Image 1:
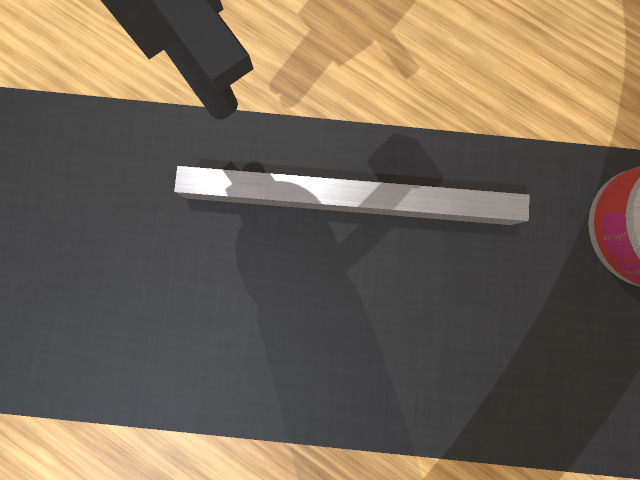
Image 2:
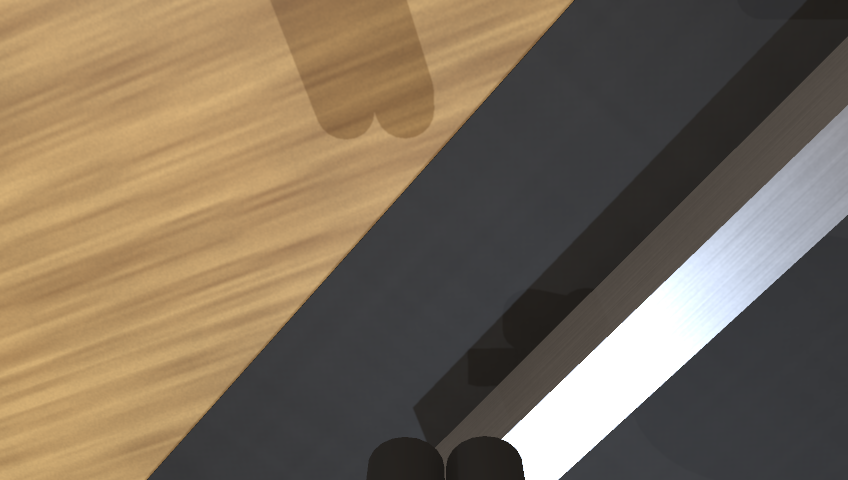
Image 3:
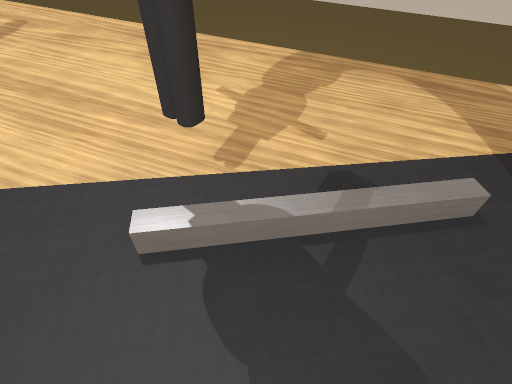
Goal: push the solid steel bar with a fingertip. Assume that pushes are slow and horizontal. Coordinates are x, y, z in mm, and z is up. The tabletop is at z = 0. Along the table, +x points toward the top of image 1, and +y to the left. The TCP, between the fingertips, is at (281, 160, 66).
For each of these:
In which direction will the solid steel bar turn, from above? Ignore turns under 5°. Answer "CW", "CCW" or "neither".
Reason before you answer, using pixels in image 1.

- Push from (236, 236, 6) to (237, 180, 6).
Center of mass: (350, 196)
Path: (129, 202) to (211, 201)
Looking along the push, its line passes 1 mm right of the center of mass.
That leaves almost no lever to turn it.
Answer: neither
